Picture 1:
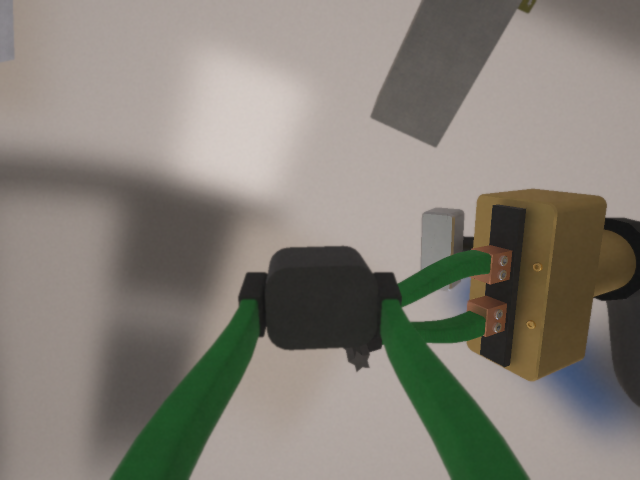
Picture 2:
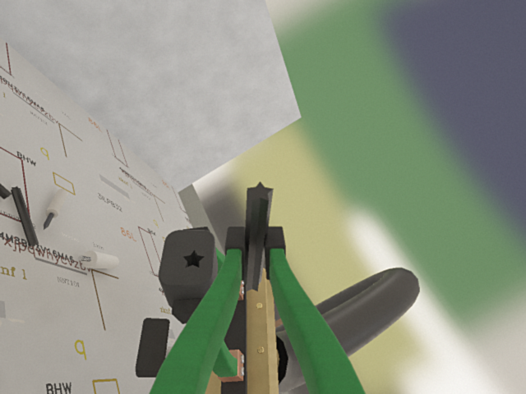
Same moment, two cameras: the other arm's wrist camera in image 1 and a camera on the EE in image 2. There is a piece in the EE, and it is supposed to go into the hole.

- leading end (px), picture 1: (360, 361)
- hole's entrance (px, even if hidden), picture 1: (323, 289)
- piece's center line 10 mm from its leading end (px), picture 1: (357, 350)
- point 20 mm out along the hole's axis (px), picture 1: (319, 274)
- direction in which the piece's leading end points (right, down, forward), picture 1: [0.03, 0.19, -0.98]
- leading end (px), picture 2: (252, 284)
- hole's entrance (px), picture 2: (193, 259)
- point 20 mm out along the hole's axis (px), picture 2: (188, 237)
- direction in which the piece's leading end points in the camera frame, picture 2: [-0.06, 0.63, 0.77]
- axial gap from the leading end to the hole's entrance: 0 mm
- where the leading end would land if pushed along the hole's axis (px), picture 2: (252, 284)
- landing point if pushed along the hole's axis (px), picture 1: (360, 362)

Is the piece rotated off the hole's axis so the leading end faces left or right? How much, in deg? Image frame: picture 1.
left, 1.7 degrees

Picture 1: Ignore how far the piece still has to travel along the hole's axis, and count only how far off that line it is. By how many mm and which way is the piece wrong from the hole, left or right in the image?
6 mm right

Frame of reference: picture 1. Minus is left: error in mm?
6 mm

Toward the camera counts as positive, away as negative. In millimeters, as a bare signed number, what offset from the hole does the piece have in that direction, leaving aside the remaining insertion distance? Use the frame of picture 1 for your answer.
-33
